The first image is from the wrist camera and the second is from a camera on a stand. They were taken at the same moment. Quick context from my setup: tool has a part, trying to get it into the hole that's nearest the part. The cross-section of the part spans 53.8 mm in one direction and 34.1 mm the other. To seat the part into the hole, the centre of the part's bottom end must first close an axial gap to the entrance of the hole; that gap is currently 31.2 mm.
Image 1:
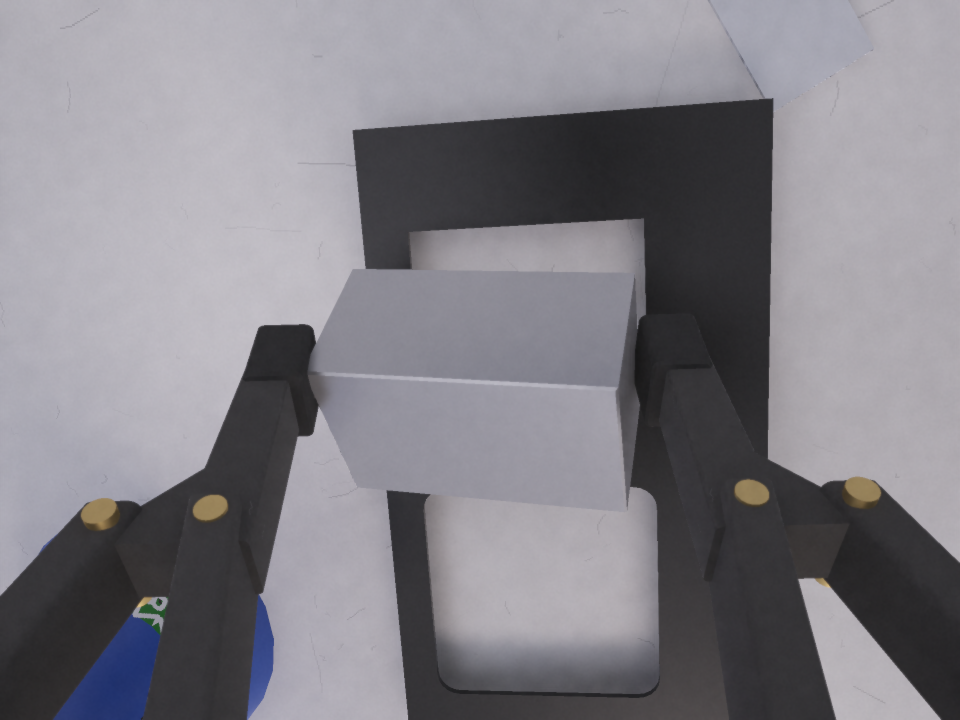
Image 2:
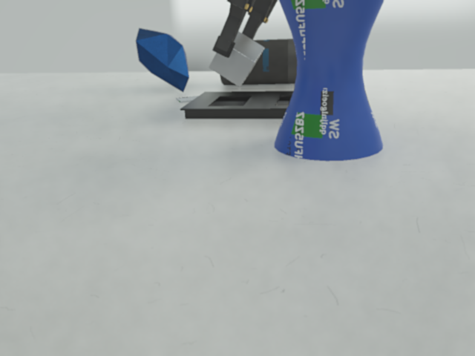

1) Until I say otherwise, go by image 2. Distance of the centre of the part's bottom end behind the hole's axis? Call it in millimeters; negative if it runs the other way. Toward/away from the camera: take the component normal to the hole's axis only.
-3.5

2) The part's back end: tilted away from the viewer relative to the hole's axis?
No

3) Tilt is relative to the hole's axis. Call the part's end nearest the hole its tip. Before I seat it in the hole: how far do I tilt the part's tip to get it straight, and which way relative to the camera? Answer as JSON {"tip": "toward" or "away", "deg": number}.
{"tip": "toward", "deg": 17.3}

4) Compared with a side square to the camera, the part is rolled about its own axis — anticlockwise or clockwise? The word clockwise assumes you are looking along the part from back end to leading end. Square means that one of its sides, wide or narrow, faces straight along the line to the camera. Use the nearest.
Clockwise

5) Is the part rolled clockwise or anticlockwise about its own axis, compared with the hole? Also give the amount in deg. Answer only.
0.0 degrees

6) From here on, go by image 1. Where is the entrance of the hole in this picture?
(527, 300)

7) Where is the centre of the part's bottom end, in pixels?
(501, 335)

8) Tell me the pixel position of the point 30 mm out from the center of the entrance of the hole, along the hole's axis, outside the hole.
(516, 323)

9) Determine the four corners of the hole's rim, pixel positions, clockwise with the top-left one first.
(407, 232), (644, 218), (647, 368), (419, 376)

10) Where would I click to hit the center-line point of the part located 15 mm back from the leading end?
(485, 391)

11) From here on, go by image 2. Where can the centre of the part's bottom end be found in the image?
(230, 69)

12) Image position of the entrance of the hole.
(230, 100)

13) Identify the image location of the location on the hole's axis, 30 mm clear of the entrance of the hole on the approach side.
(229, 70)

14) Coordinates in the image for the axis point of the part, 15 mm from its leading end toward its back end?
(238, 56)

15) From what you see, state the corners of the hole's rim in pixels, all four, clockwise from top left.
(207, 106), (219, 95), (252, 95), (243, 106)

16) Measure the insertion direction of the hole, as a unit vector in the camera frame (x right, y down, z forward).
[0.04, 0.94, 0.35]

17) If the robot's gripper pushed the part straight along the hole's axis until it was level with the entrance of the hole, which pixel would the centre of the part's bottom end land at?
(232, 101)

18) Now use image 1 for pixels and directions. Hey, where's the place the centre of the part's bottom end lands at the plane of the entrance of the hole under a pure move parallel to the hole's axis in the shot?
(514, 309)
